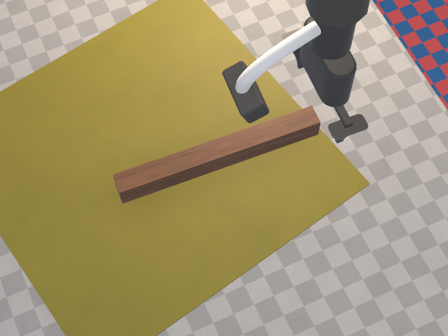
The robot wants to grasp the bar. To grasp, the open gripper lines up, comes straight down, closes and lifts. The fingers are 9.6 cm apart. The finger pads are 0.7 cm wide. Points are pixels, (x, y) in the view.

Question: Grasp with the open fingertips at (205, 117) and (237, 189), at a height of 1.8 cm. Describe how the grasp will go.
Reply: It's held firmly, and lifts cleanly.
